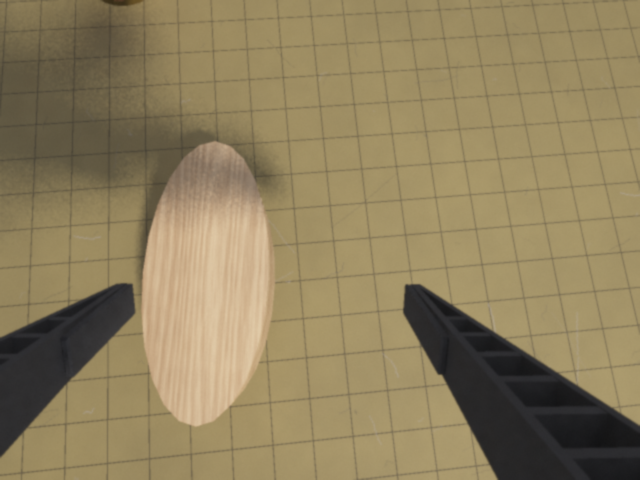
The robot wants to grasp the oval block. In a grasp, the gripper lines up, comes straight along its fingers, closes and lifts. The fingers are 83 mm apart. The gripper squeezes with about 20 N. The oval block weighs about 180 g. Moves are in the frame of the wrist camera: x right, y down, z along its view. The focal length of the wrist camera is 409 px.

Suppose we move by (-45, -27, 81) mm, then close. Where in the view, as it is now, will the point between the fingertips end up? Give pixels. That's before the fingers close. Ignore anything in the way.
(201, 221)

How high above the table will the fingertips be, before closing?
42 mm

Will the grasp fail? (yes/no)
no

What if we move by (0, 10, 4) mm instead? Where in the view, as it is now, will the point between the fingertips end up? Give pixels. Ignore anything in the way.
(272, 327)

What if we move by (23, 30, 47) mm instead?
(337, 353)
